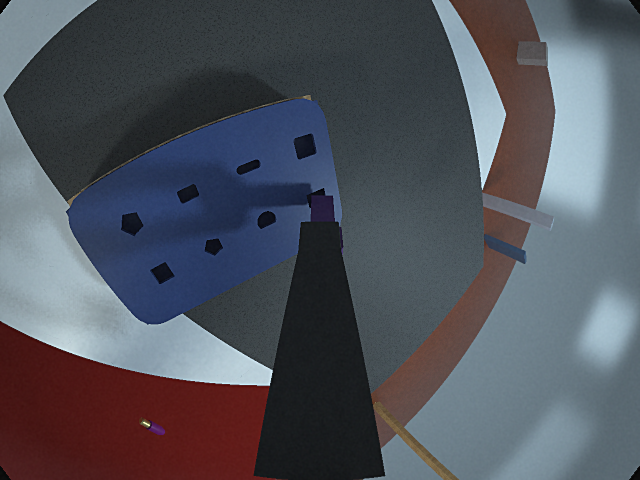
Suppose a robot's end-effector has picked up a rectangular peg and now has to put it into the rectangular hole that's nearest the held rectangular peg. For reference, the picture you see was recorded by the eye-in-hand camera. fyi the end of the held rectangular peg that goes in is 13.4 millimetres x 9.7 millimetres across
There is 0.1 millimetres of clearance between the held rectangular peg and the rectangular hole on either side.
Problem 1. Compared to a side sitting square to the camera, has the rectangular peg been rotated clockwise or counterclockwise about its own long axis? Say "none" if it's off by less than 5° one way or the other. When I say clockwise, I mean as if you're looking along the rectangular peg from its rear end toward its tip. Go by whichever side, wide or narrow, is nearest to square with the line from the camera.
none
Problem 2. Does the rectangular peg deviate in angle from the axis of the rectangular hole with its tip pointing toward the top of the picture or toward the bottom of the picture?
Up
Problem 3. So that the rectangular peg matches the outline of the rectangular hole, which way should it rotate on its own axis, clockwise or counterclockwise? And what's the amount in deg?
8° counterclockwise
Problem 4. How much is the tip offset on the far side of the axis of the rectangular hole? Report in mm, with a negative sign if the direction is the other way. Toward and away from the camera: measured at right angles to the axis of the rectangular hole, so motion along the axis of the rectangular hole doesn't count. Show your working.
Tip at [322, 201], rectangular hole at [316, 198]
Gap along the axis ≈ 7.1 mm
Pushed straight in, it lands at [316, 198]
Its miss has a component of 0.0 px to the near side
Scale that way ≈ 1.23 px/mm
Offset = 0.0 / 1.23 = 0.0 mm
So: 0.0
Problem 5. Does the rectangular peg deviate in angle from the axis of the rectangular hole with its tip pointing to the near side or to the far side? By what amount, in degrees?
17° to the far side
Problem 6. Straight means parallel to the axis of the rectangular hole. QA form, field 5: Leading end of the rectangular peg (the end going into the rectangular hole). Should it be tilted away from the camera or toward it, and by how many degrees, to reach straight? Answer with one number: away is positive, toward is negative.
-17°
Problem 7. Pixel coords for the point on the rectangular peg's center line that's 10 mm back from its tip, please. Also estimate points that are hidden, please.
[322, 210]
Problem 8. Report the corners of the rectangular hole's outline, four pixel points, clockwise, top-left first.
[306, 195], [324, 187], [326, 200], [309, 208]
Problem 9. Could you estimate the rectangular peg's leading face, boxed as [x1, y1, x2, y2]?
[312, 195, 332, 206]
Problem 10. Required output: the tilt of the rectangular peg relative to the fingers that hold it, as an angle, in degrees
0
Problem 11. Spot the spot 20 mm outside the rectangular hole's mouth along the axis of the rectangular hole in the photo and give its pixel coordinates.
[333, 207]
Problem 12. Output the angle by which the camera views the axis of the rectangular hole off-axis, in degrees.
35
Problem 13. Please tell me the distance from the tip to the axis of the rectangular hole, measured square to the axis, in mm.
0.1
